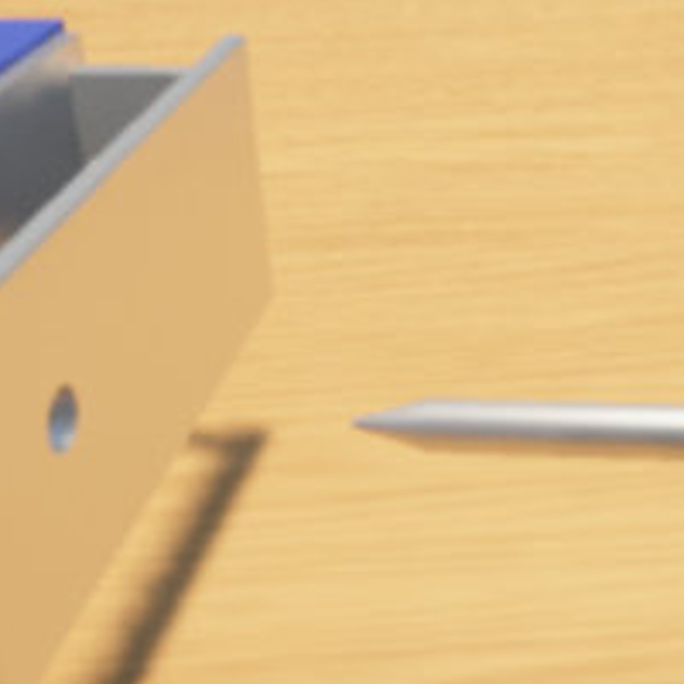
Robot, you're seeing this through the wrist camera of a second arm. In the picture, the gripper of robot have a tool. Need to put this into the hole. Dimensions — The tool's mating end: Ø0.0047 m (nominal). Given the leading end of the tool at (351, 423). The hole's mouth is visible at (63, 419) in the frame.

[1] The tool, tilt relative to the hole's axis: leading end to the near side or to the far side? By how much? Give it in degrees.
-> far side, 1 degree
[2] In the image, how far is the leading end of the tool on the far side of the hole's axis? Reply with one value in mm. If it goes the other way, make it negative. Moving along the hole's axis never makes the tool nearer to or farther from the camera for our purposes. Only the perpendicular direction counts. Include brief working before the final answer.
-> Leading end at (351, 423), hole at (63, 419)
Gap along the axis ≈ 25.8 mm
Pushed straight in, it lands at (69, 408)
Its miss has a component of 4.8 px to the far side
Scale that way ≈ 4.91 px/mm
Offset = 4.8 / 4.91 = 1.0 mm
Answer: 1.0
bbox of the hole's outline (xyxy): [47, 385, 78, 454]
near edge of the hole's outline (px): (47, 419)
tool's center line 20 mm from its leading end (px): (582, 430)
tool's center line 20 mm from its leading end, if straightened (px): (582, 436)
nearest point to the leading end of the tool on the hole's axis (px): (347, 435)
